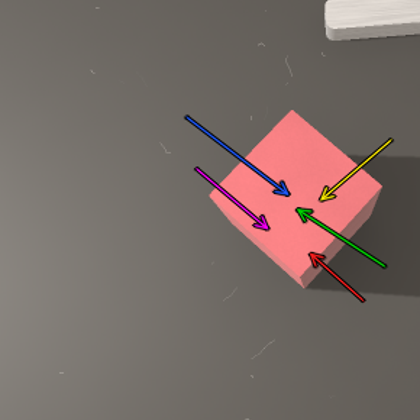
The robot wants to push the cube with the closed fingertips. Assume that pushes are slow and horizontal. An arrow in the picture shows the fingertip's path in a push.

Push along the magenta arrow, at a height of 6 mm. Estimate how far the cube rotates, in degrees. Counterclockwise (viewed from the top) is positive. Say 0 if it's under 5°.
34
